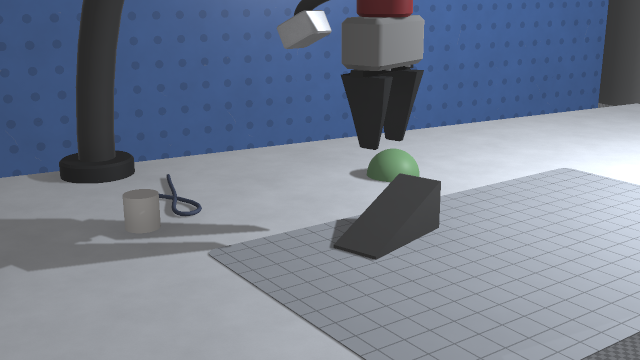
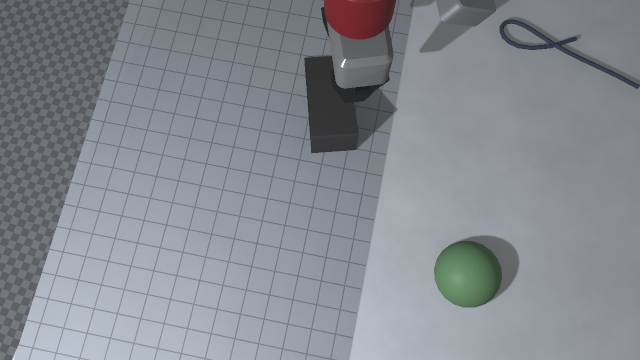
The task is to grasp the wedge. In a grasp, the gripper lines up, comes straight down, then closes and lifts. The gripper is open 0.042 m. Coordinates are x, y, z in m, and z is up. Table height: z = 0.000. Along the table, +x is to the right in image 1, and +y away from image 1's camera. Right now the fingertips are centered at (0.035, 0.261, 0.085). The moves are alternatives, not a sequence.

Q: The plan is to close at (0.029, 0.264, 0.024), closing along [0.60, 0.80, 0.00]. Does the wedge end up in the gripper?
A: No.

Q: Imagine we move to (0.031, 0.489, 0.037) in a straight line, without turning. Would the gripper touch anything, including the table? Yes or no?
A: No

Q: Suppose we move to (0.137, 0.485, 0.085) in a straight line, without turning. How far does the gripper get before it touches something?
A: All the way

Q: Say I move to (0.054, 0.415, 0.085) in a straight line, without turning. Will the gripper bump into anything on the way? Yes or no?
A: No
